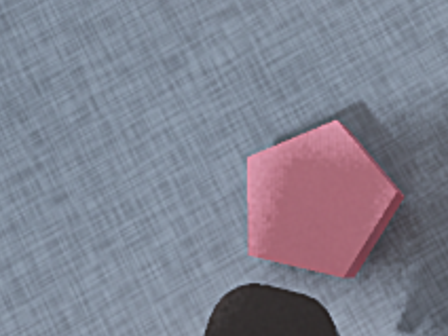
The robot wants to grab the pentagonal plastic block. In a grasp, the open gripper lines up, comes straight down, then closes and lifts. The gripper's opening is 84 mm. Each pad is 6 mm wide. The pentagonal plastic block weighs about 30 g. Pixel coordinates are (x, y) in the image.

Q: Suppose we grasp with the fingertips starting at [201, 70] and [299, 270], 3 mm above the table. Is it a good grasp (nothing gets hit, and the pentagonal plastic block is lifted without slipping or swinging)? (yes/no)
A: no
